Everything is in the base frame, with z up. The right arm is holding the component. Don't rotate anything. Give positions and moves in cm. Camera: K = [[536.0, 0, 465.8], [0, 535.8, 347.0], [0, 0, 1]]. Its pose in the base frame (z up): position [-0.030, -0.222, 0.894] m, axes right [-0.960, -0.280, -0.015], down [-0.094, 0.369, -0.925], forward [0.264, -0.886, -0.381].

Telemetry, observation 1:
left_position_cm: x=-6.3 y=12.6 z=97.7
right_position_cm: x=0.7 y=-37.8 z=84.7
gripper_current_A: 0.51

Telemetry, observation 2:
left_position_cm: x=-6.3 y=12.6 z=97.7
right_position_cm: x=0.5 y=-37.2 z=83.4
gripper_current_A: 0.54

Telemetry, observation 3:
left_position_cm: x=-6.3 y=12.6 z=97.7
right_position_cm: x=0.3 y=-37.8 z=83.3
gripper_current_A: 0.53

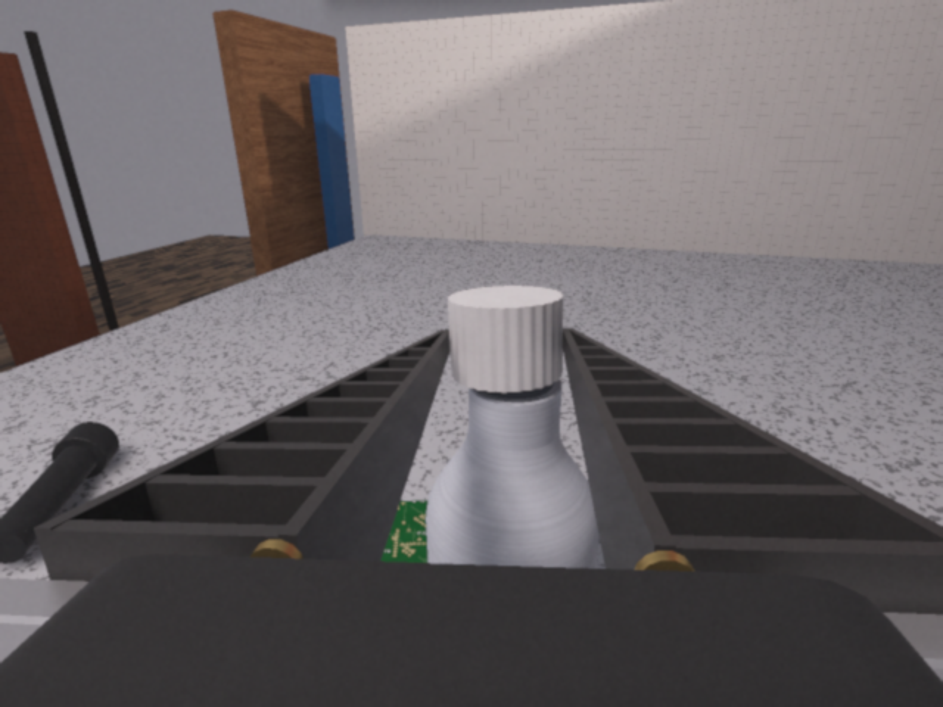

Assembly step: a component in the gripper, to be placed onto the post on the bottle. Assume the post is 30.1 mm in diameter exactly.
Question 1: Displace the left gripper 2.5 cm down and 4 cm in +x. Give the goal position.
x=-2.3 y=12.6 z=95.2
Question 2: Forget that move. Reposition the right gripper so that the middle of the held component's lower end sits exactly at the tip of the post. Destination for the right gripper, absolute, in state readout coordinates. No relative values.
x=0.0 y=-37.8 z=83.0
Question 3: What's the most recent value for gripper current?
0.53 A
